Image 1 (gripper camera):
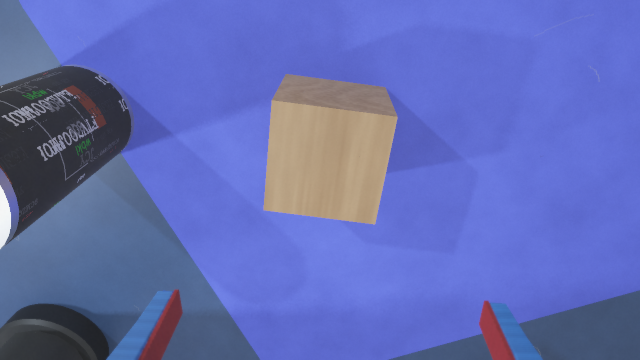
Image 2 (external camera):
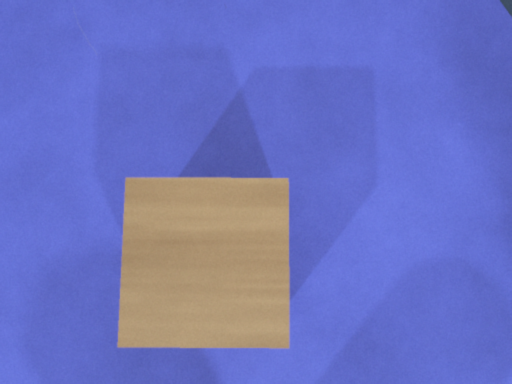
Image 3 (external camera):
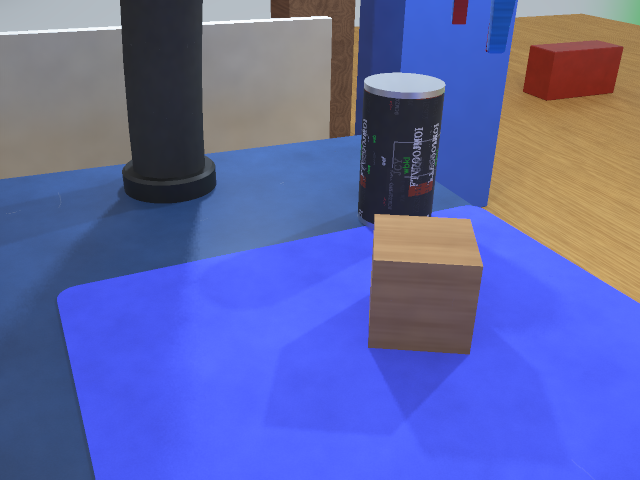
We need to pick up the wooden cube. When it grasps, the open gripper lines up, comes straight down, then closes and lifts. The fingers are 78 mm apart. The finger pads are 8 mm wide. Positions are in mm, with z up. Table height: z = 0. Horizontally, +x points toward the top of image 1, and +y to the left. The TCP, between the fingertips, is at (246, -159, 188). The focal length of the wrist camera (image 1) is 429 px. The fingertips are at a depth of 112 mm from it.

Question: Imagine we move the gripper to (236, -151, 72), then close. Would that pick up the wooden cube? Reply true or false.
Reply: false
